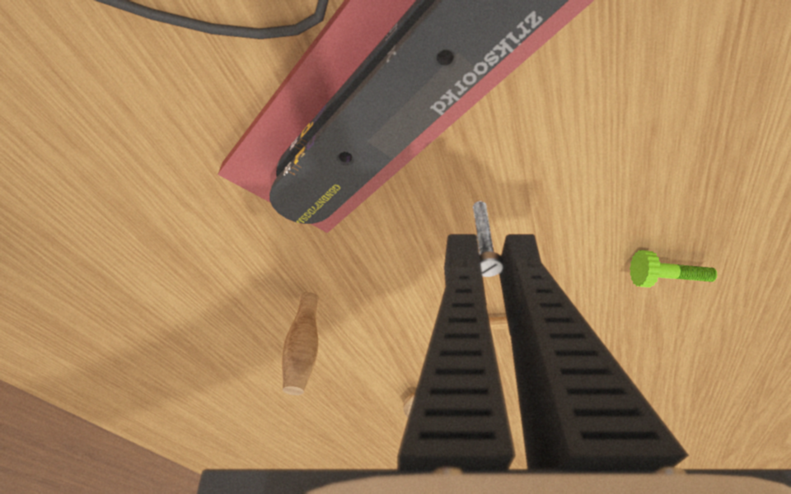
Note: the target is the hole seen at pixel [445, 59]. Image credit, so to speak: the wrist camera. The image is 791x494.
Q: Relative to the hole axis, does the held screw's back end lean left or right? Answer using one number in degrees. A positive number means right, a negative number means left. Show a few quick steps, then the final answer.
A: Leading end at (479, 205)
20 mm back along its center line: (487, 256)
If it were straight, that would be at (484, 258)
The difference has a component of 3.0 px right
At about 3.72 px/mm, that's 3.0 / 3.72 = 0.8 mm
Its back end leans asin(0.8 / 20) = 2° that way, so its leading end points left
Answer: 2

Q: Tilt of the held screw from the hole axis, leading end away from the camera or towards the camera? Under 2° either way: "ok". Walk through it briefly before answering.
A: Leading end at (479, 205)
20 mm back along its center line: (487, 256)
If it were straight, that would be at (484, 258)
The difference has a component of 1.2 px towards the camera
At about 2.26 px/mm, that's 1.2 / 2.26 = 0.5 mm
Its back end leans asin(0.5 / 20) = 1° that way, so its leading end points away from the camera
Answer: ok

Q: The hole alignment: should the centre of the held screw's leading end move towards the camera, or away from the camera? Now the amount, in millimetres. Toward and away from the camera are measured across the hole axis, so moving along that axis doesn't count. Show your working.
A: Leading end at (479, 205), hole at (445, 59)
Gap along the axis ≈ 38.7 mm
Pushed straight in, it lands at (471, 125)
Its miss has a component of 69.1 px away from the camera
Scale that way ≈ 2.63 px/mm
Offset = 69.1 / 2.63 = 26.3 mm
Answer: Towards, 26.3 mm

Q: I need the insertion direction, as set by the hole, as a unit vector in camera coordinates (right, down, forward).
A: [0.04, -0.77, 0.64]

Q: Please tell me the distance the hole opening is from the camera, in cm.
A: 16.7 cm

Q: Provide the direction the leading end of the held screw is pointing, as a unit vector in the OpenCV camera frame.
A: [0.00, -0.75, 0.66]

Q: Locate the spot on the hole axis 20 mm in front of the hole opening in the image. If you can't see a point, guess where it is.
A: (447, 96)

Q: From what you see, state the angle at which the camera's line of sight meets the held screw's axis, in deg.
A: 45°
